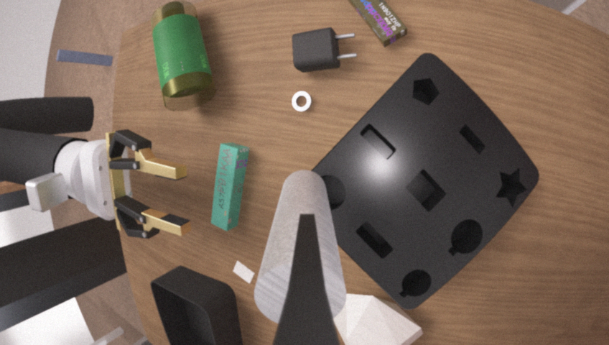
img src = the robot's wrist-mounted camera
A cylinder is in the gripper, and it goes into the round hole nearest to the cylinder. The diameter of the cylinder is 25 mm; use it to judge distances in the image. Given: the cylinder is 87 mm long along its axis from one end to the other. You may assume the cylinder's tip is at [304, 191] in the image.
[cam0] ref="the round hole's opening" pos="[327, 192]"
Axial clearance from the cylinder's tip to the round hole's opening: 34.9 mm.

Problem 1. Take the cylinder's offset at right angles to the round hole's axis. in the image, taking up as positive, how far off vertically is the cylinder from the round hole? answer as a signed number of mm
+4.9 mm
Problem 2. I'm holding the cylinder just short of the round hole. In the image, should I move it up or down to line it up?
down
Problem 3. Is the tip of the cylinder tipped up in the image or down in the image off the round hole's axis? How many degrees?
up, 14°
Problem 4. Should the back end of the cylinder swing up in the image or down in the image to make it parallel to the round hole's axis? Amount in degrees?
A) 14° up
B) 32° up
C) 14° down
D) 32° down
A
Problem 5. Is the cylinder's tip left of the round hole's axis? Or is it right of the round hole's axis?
left
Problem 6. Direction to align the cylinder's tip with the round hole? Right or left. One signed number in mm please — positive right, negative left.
7.7
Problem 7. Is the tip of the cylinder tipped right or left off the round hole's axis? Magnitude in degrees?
left, 14°
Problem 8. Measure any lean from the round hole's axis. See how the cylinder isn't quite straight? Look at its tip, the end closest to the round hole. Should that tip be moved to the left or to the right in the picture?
Right
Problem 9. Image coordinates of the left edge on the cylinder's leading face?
[282, 192]
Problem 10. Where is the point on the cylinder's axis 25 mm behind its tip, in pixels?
[303, 208]
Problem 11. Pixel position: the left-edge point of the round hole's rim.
[310, 192]
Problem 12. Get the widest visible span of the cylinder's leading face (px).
43 px
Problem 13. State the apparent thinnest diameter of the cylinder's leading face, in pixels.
41 px
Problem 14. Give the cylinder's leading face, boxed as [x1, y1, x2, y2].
[282, 170, 325, 210]
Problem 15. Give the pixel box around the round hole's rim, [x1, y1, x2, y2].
[310, 175, 345, 210]
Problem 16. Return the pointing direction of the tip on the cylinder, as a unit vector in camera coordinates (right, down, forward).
[0.01, -0.27, 0.96]
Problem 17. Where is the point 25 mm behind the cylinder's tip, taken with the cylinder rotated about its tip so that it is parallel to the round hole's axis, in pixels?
[290, 196]
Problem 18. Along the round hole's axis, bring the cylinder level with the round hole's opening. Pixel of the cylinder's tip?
[317, 185]
